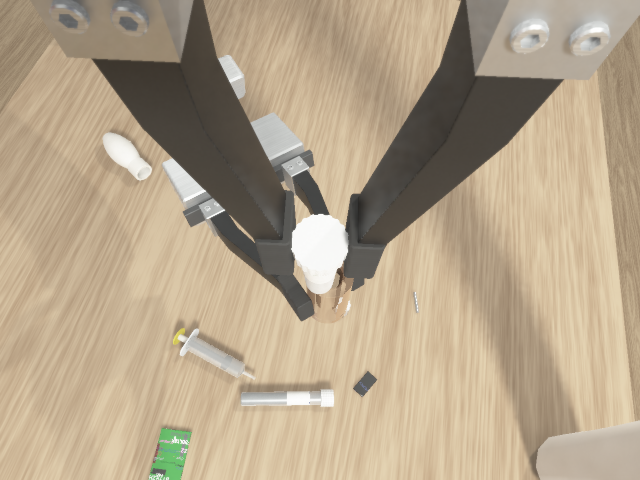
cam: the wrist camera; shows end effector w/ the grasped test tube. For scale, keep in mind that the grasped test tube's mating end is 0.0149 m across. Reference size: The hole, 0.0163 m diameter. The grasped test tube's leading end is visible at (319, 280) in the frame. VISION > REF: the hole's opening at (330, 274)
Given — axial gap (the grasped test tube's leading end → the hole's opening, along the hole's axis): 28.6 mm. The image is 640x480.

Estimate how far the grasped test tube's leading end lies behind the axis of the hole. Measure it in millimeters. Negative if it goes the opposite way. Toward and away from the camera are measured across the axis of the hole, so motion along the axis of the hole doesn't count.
-15
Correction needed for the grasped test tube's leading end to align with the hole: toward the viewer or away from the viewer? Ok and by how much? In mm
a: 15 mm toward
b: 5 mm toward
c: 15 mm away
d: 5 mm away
c
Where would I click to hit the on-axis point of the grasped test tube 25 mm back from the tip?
(319, 274)
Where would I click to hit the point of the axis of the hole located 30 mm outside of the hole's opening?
(332, 255)
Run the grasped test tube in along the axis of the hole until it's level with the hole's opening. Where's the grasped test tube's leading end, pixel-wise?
(318, 297)
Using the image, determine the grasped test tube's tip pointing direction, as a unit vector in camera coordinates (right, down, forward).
[0.00, 0.20, 0.98]
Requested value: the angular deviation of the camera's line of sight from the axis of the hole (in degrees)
21.8°
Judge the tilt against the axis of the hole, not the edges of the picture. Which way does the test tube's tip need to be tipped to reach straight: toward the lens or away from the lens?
Toward the lens, by 14.4°.
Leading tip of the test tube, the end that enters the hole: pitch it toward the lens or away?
Toward the lens
